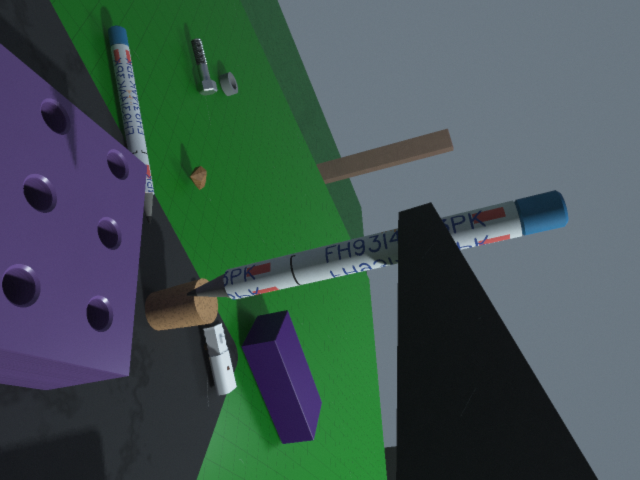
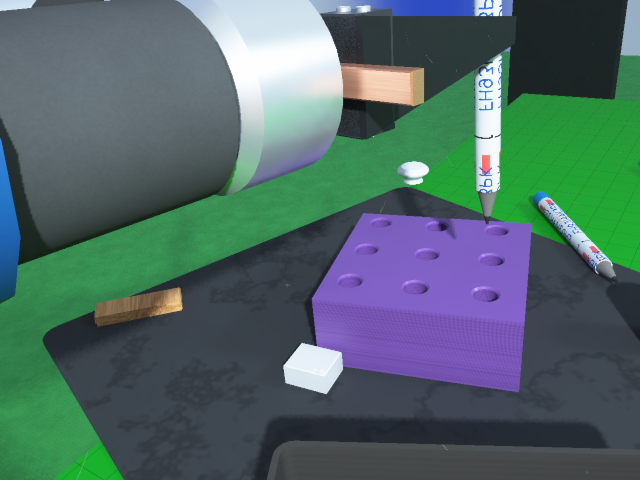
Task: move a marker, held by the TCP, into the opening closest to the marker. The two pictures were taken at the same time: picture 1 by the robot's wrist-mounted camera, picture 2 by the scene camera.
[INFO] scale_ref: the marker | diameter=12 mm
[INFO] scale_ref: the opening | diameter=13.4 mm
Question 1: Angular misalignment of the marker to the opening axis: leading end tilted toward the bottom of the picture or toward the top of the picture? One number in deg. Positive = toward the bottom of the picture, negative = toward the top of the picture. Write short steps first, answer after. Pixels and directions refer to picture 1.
Leading end at [187, 294]
50 mm back along its center line: [302, 267]
If it were straight, that would be at [304, 269]
The difference has a component of 1.7 px toward the top of the picture
At about 2.68 px/mm, that's 1.7 / 2.68 = 0.6 mm
Its back end leans asin(0.6 / 50) = 1° that way, so its leading end points toward the bottom of the picture
Final answer: 1

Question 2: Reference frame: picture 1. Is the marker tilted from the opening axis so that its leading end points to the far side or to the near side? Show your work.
If it were straight, the marker would be seen about 59° from end-on
It's seen about 57° from end-on
Its back end leans 59 - 57 = 2° to the near side, so its leading end points to the far side
Final answer: Far side
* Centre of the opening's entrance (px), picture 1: [100, 313]
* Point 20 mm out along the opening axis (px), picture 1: [140, 305]
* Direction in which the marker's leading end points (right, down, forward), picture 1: [-0.93, 0.23, 0.28]
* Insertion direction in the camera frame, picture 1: [-0.94, 0.22, 0.25]
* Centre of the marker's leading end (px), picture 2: [487, 223]
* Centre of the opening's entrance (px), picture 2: [485, 293]
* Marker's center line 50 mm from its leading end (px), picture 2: [487, 130]
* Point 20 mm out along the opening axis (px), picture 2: [486, 262]
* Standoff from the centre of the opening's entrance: 42.9 mm
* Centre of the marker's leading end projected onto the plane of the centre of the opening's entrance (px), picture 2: [484, 293]
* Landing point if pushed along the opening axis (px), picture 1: [99, 313]
